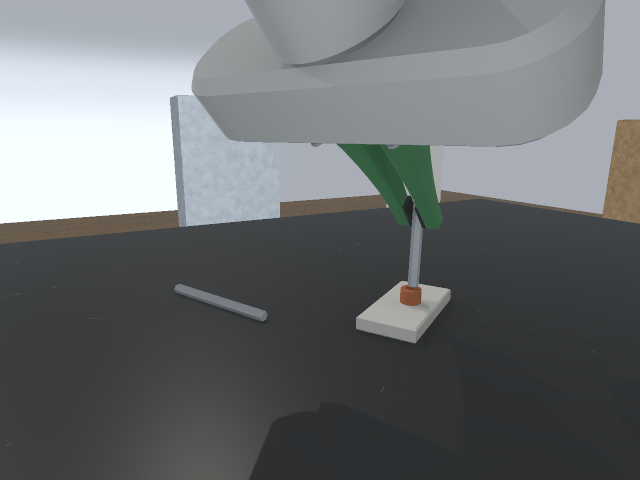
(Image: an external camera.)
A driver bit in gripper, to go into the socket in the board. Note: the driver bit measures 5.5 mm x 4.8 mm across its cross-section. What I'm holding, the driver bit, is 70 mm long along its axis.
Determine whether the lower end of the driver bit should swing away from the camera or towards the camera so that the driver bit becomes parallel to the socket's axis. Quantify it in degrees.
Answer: 3° away
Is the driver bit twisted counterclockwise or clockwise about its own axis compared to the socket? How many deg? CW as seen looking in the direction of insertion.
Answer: Can't tell exactly from this view: probably between 23° clockwise and 20° counterclockwise. A closer look or another angle would help.
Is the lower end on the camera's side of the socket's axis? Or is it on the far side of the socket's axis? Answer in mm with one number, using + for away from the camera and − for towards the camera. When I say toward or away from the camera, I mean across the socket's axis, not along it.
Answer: -0.6
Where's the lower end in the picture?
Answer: (413, 286)
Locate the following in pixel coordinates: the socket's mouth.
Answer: (411, 288)
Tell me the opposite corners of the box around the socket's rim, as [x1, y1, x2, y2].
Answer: [405, 286, 417, 289]
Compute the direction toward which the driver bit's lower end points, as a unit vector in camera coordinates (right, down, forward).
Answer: [-0.03, 0.98, 0.19]
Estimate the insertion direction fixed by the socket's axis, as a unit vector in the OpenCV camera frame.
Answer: [0.00, 0.97, 0.23]
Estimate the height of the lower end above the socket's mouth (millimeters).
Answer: 1.3
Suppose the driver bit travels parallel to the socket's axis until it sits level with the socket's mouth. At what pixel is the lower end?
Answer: (412, 288)
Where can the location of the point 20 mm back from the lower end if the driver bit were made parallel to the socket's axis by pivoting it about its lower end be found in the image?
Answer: (415, 248)
